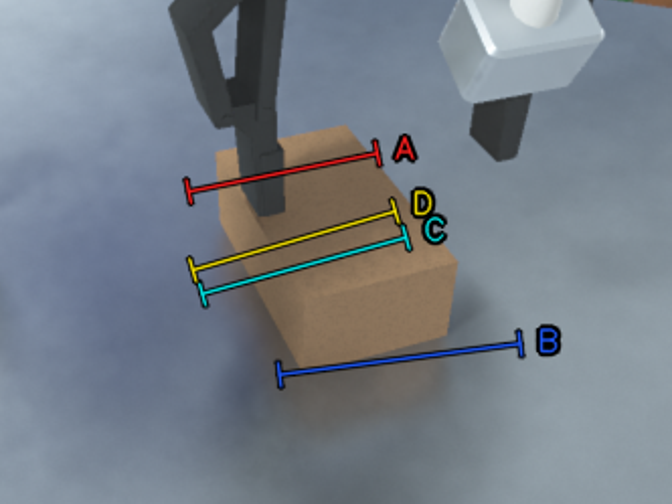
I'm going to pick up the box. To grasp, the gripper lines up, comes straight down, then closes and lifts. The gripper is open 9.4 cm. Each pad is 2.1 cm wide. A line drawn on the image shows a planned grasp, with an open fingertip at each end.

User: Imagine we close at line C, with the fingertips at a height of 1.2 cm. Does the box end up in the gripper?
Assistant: Yes
